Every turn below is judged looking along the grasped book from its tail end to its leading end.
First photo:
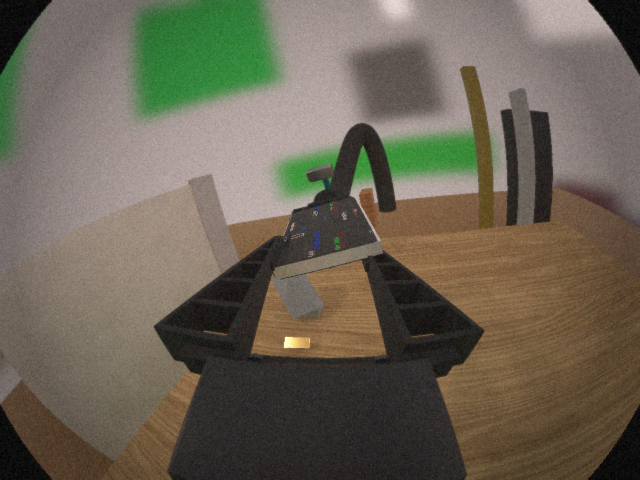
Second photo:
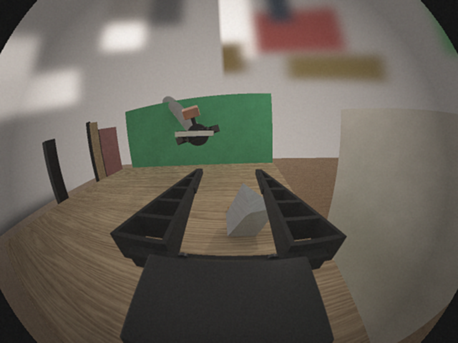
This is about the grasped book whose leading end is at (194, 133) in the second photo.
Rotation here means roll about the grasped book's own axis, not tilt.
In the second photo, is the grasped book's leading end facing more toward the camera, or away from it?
toward
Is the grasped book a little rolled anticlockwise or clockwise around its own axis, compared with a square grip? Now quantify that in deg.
17 deg anticlockwise
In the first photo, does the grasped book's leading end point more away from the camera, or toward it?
away
